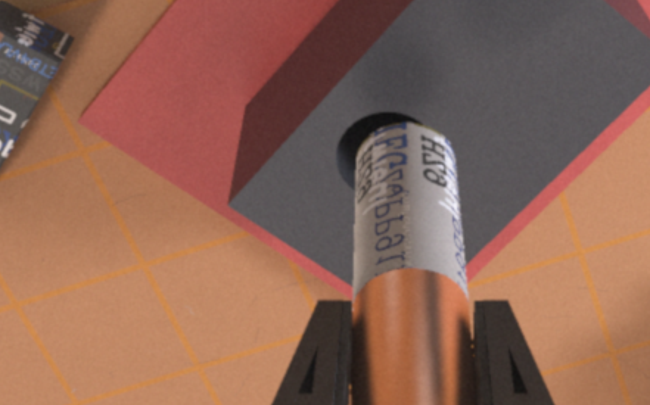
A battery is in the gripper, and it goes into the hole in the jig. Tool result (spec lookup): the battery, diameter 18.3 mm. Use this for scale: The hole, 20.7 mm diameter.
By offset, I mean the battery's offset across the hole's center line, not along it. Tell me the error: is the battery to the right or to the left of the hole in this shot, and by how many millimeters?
To the right, 4 millimeters
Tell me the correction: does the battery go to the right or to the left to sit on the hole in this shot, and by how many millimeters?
To the left, 4 millimeters
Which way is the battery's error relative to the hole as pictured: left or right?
Right
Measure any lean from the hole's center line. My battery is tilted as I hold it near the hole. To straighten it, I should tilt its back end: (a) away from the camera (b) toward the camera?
b
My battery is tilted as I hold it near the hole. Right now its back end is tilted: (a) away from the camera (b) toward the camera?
a
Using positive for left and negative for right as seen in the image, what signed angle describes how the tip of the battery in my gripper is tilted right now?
-2°
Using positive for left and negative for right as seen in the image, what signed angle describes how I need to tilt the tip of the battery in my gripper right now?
2°
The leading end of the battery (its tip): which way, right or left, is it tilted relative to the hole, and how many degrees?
Right, 2°
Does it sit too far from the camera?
No.
